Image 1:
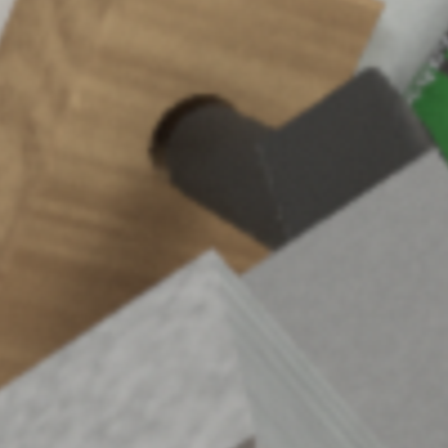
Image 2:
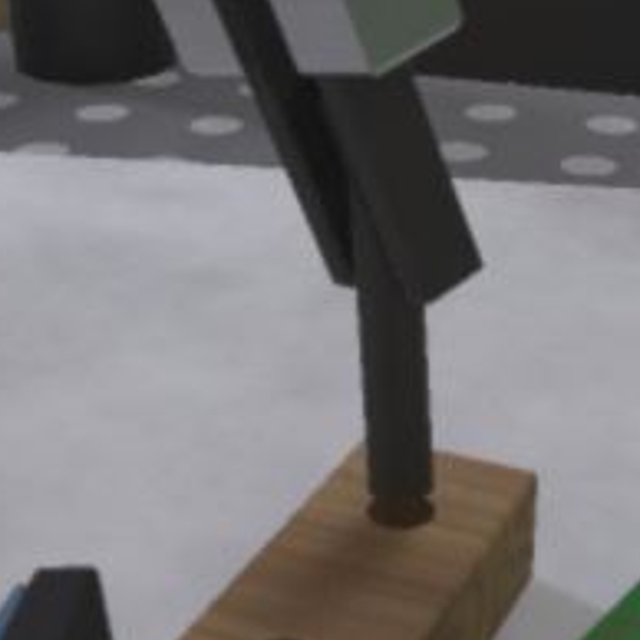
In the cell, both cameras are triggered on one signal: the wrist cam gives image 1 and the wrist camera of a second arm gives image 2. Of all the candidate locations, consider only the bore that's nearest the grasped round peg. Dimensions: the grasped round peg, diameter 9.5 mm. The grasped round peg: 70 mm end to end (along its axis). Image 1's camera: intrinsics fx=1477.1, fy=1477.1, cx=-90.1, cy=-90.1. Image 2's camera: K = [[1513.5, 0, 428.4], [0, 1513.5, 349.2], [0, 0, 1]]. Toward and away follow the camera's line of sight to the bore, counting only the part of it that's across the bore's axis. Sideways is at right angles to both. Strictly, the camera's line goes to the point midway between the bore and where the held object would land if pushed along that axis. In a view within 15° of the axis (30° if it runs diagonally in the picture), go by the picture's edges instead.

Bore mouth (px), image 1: [196, 141]
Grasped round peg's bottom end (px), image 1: [213, 155]
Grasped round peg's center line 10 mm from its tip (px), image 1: [259, 180]
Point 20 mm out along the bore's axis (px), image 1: [305, 244]
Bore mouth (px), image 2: [401, 510]
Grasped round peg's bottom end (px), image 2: [401, 489]
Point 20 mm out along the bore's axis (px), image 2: [401, 387]
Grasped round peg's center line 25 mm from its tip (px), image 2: [391, 317]
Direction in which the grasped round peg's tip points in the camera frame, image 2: [0.05, 0.97, 0.22]
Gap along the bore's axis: 3.4 mm
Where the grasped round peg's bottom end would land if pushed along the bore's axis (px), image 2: [401, 509]
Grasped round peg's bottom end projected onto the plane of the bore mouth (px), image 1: [196, 139]

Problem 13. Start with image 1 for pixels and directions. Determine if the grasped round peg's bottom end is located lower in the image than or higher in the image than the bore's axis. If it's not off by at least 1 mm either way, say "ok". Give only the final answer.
ok

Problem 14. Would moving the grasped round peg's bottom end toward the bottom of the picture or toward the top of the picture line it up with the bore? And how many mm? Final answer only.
Down, 0.2 mm

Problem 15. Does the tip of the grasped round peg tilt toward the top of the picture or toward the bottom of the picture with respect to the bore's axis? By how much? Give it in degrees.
Down, 7 deg

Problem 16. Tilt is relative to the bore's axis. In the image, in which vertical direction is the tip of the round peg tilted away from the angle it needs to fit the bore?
Down

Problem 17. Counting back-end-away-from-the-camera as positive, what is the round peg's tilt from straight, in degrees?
-13 degrees

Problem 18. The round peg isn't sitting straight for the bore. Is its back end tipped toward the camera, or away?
Toward

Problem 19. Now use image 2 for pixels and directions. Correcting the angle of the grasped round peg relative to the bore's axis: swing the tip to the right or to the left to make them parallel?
Left

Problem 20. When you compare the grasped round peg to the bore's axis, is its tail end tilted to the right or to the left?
Left

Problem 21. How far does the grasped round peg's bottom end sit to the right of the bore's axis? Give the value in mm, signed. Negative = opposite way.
0.0
